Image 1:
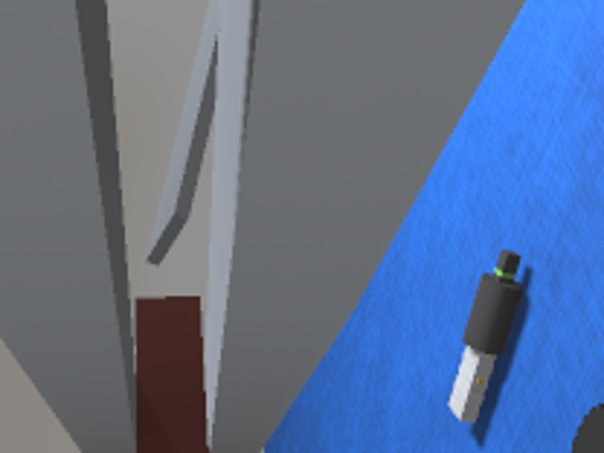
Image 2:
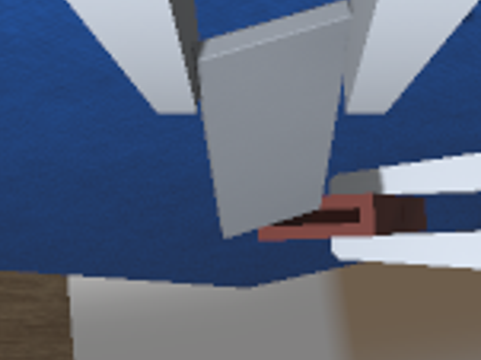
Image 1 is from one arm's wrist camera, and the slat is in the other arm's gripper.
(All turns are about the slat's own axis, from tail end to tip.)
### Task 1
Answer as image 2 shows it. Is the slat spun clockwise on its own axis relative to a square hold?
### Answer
No

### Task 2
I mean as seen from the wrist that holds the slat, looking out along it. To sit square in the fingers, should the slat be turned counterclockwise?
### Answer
No

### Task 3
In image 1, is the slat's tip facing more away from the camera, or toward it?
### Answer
Toward

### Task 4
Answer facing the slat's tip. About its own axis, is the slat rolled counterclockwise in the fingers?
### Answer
No
